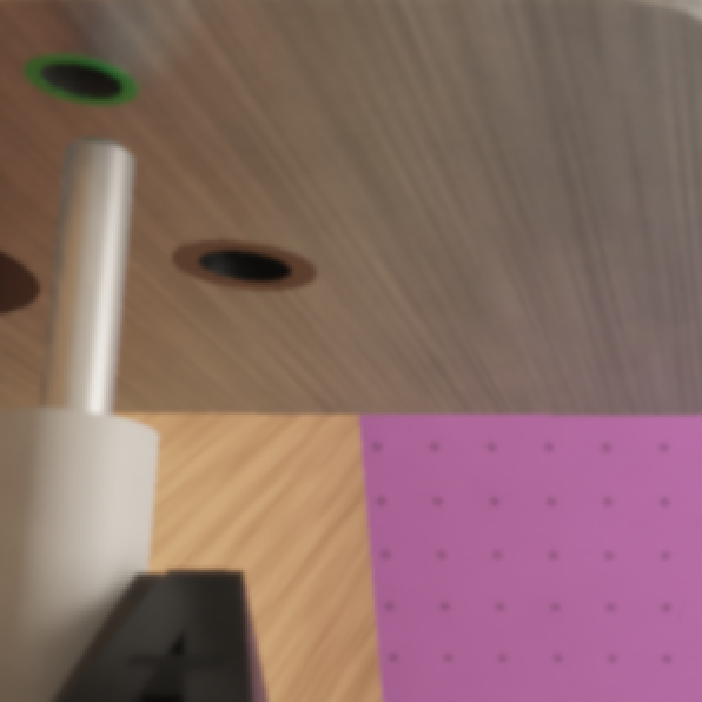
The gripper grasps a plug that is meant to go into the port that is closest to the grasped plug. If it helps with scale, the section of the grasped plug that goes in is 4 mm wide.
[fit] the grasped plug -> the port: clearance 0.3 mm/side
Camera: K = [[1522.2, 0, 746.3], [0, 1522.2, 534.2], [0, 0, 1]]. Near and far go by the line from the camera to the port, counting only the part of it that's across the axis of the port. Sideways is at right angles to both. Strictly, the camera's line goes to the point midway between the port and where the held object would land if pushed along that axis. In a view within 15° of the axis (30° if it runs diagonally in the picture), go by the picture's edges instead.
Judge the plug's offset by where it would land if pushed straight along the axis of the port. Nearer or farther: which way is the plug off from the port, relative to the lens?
Farther
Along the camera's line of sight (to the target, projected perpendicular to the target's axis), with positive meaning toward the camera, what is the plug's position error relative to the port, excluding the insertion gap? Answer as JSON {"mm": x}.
{"mm": -3.4}
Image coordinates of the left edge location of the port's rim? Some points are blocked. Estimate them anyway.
(39, 72)
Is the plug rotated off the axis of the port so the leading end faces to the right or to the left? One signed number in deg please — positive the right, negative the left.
0
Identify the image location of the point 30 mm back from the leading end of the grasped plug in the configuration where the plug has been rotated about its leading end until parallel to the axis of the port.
(56, 630)
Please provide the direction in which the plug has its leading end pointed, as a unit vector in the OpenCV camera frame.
[0.00, -0.98, 0.19]
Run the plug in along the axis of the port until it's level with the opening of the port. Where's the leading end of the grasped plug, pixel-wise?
(104, 109)
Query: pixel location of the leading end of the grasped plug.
(100, 146)
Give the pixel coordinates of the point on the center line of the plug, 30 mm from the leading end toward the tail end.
(56, 630)
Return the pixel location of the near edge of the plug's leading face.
(101, 137)
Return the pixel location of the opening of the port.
(81, 80)
